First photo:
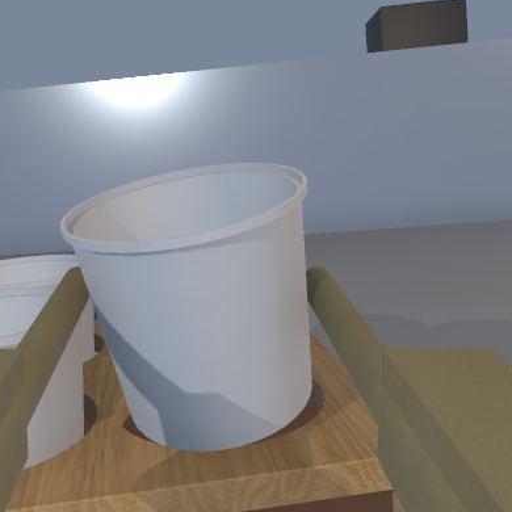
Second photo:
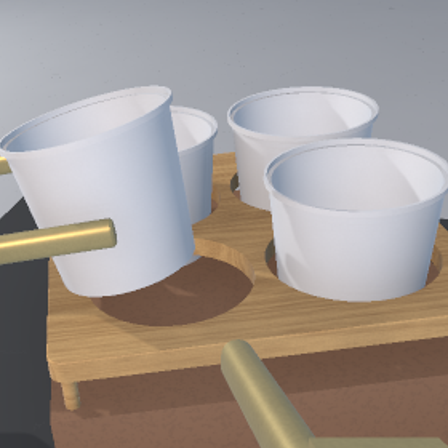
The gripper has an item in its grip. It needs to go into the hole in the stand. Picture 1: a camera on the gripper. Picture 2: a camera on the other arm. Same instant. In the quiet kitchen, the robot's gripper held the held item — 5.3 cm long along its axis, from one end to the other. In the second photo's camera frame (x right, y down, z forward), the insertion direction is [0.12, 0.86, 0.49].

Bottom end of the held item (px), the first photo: [220, 389]
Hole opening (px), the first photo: [219, 397]
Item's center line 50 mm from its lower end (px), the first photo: [184, 208]
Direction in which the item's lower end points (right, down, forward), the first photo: [0.18, 0.95, 0.26]
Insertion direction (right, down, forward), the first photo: [0.09, 0.99, 0.08]
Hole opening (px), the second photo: [169, 277]
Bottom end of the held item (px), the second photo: [128, 261]
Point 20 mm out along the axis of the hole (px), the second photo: [165, 227]
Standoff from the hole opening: 8 mm
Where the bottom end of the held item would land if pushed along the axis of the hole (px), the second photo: [131, 280]
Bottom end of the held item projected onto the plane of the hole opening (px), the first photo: [222, 418]
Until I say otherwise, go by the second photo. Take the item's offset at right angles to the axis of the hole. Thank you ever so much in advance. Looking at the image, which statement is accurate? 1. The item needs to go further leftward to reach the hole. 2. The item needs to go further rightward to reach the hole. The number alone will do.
2
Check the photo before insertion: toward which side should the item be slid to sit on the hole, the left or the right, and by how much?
The right, 14 mm
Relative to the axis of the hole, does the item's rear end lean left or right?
Left
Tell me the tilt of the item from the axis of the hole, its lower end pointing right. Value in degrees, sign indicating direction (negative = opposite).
10
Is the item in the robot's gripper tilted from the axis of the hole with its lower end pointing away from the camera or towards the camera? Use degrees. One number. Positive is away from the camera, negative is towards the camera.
-6
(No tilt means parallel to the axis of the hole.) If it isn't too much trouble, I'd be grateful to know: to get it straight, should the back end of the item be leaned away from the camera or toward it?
Toward
